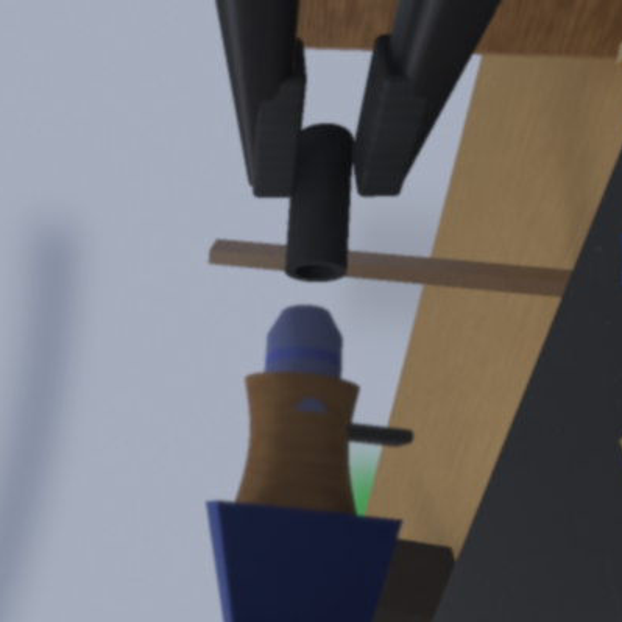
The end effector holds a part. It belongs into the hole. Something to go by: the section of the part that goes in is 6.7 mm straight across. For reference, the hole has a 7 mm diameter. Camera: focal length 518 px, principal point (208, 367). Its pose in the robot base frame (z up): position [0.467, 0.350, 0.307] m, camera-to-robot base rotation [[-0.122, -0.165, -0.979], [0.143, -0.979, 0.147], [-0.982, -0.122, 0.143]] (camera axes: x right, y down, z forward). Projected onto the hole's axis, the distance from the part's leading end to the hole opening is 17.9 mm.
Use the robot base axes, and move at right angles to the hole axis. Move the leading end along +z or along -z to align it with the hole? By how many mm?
2.8 mm -z

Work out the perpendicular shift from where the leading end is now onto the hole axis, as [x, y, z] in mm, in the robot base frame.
[-38.1, 0.2, -2.8]

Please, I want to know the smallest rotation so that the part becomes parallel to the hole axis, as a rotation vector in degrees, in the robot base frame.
[0, 0, -7]

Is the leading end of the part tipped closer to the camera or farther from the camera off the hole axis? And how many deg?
7° farther

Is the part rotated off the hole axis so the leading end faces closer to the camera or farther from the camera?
Farther

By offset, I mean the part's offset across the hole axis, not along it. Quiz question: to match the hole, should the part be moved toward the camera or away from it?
Away from it

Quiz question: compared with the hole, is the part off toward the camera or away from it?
Toward it

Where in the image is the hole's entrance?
(315, 272)

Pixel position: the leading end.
(305, 314)

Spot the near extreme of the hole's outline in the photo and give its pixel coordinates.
(315, 264)

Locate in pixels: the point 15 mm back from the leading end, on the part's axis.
(296, 481)

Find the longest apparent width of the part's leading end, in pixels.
49

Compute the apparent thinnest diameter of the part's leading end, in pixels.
18

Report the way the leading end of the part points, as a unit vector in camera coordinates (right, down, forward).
[0.10, -0.96, 0.27]

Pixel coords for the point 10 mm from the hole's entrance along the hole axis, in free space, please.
(311, 330)

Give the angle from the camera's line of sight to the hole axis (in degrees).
70

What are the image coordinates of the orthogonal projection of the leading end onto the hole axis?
(309, 377)

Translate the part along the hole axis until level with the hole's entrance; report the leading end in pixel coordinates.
(316, 135)
